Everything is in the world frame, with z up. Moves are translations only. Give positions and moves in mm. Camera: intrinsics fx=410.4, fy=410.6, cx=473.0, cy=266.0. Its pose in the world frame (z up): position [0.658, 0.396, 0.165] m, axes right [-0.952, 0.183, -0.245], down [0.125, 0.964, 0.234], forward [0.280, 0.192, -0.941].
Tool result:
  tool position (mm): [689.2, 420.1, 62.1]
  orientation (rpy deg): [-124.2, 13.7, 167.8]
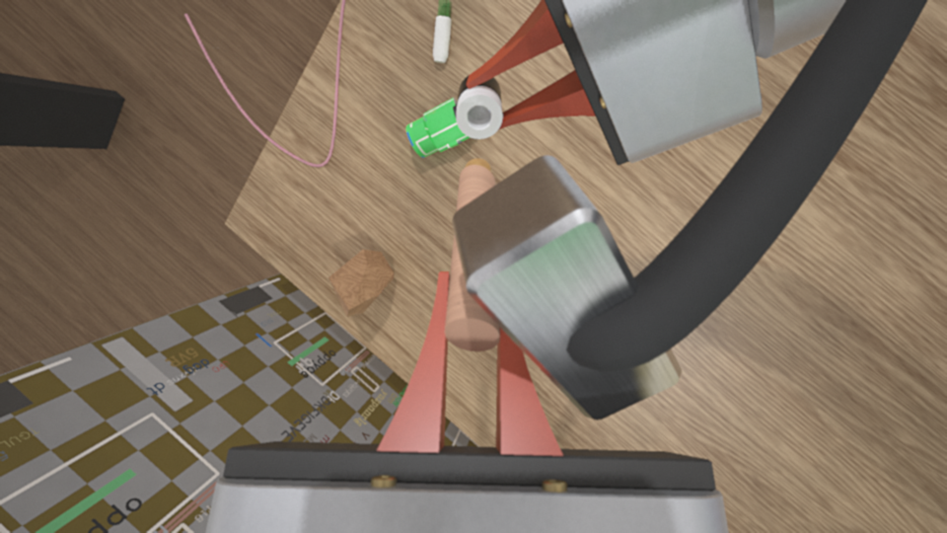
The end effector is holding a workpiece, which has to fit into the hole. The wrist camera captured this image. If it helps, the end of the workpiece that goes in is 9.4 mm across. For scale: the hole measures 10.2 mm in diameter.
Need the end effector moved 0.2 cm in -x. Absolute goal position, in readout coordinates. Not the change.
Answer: [687.2, 420.1, 62.1]
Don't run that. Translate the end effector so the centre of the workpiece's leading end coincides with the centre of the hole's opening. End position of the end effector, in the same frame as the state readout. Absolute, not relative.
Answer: [692.5, 398.2, 29.8]
